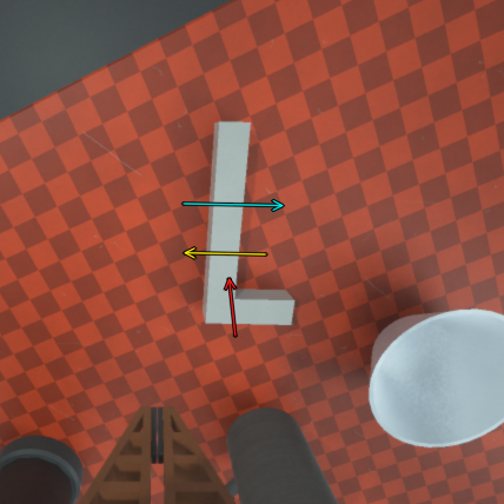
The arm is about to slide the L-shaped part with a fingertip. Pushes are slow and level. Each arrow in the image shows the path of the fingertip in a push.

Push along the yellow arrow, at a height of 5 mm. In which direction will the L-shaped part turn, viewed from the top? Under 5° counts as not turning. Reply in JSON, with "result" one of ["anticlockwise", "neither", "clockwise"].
{"result": "clockwise"}
